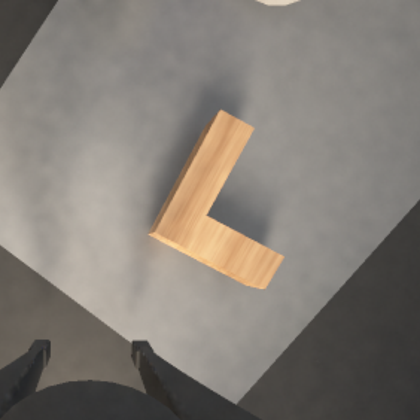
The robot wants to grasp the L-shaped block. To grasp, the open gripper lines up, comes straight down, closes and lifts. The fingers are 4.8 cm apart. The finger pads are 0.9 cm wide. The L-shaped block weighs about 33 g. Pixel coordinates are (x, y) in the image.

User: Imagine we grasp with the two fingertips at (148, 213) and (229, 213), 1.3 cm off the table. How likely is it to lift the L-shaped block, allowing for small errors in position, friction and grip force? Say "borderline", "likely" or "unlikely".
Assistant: likely
